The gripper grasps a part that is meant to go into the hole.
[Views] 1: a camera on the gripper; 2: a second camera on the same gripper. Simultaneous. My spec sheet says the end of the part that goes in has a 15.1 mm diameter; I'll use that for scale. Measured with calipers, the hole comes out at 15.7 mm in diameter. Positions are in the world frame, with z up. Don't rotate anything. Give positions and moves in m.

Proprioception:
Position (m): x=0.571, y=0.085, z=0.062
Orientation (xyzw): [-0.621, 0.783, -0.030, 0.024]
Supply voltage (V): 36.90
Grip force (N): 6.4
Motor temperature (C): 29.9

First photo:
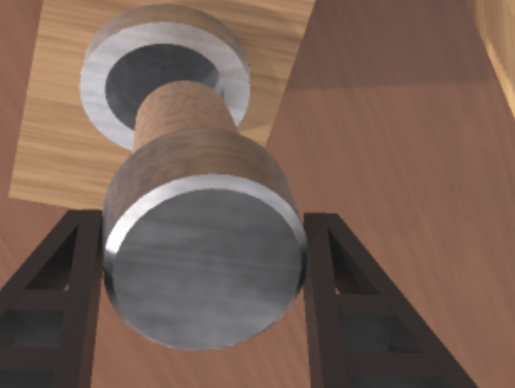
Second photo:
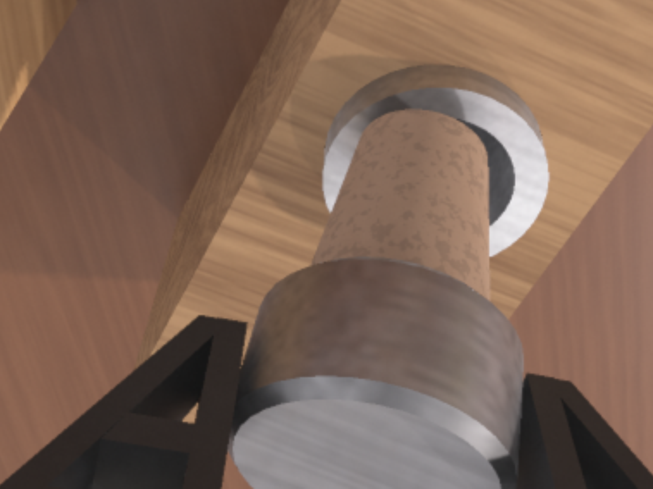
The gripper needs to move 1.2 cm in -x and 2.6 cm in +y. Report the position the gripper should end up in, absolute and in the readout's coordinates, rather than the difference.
x=0.559, y=0.111, z=0.062

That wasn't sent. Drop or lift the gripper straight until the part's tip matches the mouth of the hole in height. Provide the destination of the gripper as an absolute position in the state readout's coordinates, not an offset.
x=0.571, y=0.085, z=0.060
